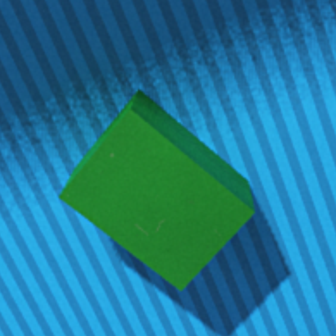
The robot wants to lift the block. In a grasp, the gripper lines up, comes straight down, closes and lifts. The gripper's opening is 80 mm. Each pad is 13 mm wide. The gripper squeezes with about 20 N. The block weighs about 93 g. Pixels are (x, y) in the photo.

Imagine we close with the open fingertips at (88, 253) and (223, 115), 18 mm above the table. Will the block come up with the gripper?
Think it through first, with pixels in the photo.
Way in: clear.
The fingers overlap it by 22 mm from their tips.
Width at the pads: 43 mm
Once gripped, the pads press on it head-on.
Weight: about 93 g
Center of mass: (159, 188), 2 mm horizontally from the middle of where it's gripped
The pads can hold that.
Answer: Yes
